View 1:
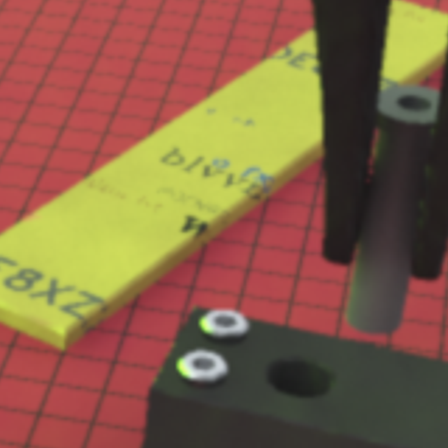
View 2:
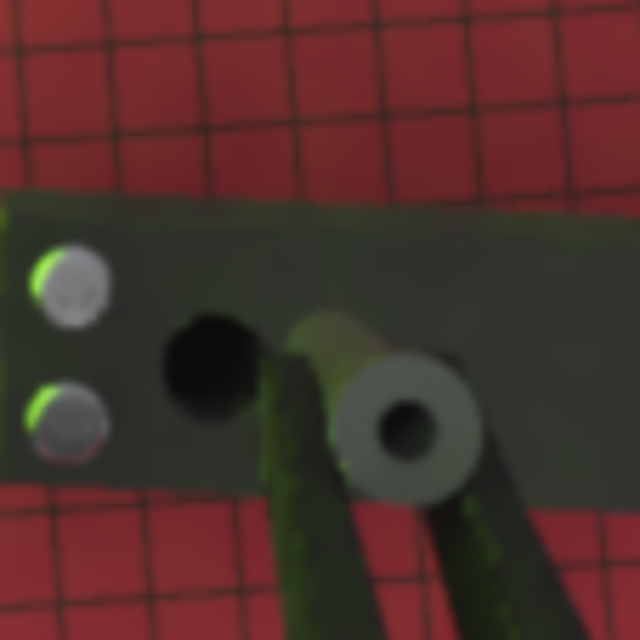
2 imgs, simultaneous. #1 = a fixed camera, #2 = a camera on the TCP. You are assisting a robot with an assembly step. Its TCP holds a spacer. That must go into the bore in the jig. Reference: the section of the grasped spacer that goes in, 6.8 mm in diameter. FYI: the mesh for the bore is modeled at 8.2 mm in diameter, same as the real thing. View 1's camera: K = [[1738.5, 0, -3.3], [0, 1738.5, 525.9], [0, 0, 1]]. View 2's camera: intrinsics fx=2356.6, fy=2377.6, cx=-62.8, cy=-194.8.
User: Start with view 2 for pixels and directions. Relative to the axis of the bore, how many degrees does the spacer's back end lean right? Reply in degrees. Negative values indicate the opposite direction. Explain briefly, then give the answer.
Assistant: Leading end at (330, 357)
20 mm back along its center line: (381, 405)
If it were straight, that would be at (381, 405)
The difference has a component of 0.0 px left
At about 15.14 px/mm, that's 0.0 / 15.14 = 0.0 mm
Its back end leans asin(0.0 / 20) = 0° that way
Answer: 0

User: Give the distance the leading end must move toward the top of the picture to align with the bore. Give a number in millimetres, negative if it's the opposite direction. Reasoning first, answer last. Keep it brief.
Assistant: Leading end at (330, 357), bore at (216, 368)
Gap along the axis ≈ 8.9 mm
Pushed straight in, it lands at (311, 339)
Its miss has a component of 28.7 px toward the top of the picture
Scale that way ≈ 13.08 px/mm
Offset = 28.7 / 13.08 = 2.2 mm
Answer: -2.2
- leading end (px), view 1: (373, 319)
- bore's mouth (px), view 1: (300, 376)
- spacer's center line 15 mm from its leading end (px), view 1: (393, 211)
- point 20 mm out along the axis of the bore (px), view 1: (322, 238)
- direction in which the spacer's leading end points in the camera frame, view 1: [-0.02, 0.76, 0.64]
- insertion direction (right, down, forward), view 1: [-0.02, 0.76, 0.64]
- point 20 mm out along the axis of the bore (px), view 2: (250, 415)
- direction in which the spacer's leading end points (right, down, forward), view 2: [0.00, 0.07, 1.00]
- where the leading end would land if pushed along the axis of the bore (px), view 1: (362, 378)

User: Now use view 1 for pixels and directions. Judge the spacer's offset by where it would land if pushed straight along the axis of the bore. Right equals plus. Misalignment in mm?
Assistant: 7.6 mm

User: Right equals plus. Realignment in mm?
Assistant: -7.6 mm
